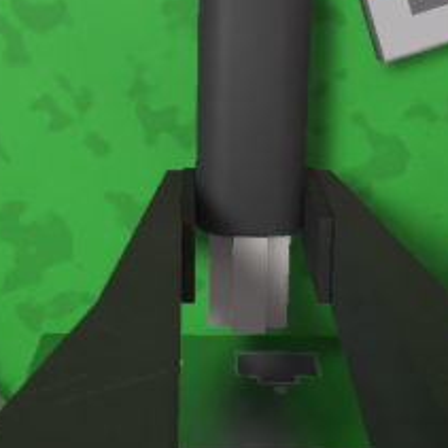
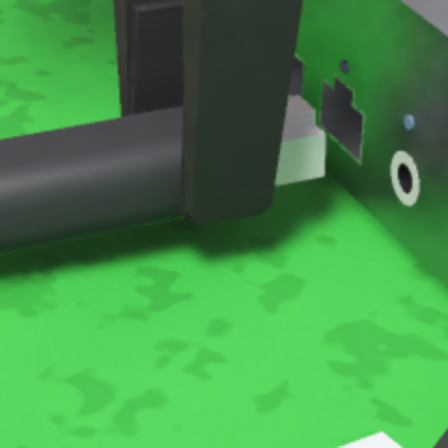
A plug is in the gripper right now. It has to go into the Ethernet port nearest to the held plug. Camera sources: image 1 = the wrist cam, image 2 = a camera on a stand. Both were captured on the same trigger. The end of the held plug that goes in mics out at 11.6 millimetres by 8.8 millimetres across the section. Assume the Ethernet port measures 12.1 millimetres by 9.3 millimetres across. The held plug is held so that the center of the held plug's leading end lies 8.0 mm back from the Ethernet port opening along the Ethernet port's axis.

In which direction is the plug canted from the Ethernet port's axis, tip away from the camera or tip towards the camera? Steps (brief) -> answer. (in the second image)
If it were straight, the plug would be seen about 65° from end-on
It's seen about 66° from end-on
Its back end leans 66 - 65 = 1° away from the camera, so its tip points towards the camera
=> towards
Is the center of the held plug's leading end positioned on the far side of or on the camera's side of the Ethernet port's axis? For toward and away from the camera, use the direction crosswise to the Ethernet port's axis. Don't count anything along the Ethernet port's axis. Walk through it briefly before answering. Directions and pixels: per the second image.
The second image: tip at (307, 137), Ethernet port at (341, 120)
The first image: tip at (246, 319), Ethernet port at (277, 364)
Let g be the gap along the axis, d the offset away from the second image's camera, and s the offset downward in the second image
s ≈ 1.6 mm
In the second image it looks 5.0 mm out along the axis: 0.9 g + 0.44 d = 5.0
In the first image it looks -4.8 mm across the axis (right is positive): 0.83 d - 0.55 s = -4.8
Solving: g = 7.9 mm, d = -4.7 mm
=> camera's side
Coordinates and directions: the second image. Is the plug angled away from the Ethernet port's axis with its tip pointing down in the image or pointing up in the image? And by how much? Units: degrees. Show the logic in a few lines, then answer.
Tip at (307, 137)
30 mm back along its center line: (107, 175)
If it were straight, that would be at (108, 169)
The difference has a component of 5.5 px down in the image
At about 7.39 px/mm, that's 5.5 / 7.39 = 0.7 mm
Its back end leans asin(0.7 / 30) = 1° that way, so its tip points up in the image
=> up, 1°
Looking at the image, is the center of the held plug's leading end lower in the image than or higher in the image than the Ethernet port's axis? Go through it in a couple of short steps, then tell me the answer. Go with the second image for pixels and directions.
Tip at (307, 137), Ethernet port at (341, 120)
Gap along the axis ≈ 8.0 mm
Pushed straight in, it lands at (358, 129)
Its miss has a component of 11.2 px down in the image
Scale that way ≈ 7.04 px/mm
Offset = 11.2 / 7.04 = 1.6 mm
=> lower
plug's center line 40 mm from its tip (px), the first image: (253, 57)
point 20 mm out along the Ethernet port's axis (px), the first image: (279, 242)
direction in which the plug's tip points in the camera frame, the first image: [-0.01, 0.98, 0.22]
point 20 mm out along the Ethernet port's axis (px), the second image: (214, 140)
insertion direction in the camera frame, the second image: [0.94, -0.13, 0.31]
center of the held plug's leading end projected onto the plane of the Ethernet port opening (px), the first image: (245, 366)
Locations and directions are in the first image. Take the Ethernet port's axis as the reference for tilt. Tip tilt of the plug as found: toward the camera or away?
As found, the tip is tilted 2° toward the camera.
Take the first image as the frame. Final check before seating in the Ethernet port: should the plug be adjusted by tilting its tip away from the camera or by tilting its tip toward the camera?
It should be adjusted by tilting its tip 2° away from the camera.
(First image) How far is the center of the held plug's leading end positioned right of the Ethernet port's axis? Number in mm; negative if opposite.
-4.9
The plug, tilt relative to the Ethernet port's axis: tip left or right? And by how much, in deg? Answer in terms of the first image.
left, 1°
